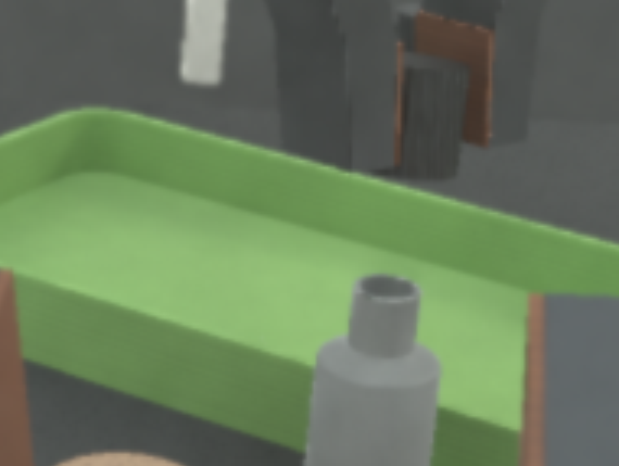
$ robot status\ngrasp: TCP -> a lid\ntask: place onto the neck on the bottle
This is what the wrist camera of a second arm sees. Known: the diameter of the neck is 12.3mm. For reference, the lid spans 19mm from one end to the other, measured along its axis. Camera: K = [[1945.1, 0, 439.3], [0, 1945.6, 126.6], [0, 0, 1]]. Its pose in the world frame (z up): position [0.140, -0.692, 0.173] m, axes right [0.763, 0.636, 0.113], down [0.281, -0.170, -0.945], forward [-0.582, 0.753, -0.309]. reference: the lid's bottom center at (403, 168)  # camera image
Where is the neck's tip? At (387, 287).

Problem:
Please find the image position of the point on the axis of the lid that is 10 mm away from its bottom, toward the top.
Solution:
(409, 112)

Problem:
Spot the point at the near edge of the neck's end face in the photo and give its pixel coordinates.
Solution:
(385, 300)

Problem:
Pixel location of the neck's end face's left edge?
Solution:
(353, 283)

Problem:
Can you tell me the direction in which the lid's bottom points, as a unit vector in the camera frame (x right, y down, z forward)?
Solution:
[-0.12, 0.98, 0.16]

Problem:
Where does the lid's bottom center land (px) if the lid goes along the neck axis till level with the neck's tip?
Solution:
(389, 287)

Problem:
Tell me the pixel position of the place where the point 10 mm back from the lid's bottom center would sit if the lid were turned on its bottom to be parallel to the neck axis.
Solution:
(409, 114)

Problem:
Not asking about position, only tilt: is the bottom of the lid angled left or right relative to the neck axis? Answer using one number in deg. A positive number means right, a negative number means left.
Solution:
0

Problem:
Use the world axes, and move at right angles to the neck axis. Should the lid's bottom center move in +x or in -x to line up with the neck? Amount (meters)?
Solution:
0.0004 m -x

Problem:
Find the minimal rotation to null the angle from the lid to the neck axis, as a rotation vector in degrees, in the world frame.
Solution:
[7, 5, 0]

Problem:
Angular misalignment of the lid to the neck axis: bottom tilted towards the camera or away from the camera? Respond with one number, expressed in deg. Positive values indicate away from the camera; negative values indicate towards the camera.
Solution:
-8

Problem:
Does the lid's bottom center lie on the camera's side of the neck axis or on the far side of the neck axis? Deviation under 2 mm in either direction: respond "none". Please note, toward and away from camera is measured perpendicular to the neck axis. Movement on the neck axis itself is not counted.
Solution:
none

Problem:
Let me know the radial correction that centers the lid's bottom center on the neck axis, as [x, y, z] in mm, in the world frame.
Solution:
[-0.4, -0.1, 0.0]

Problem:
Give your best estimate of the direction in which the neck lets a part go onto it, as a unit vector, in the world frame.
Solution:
[0.00, 0.00, -1.00]

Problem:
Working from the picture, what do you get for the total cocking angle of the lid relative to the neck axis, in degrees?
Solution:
9
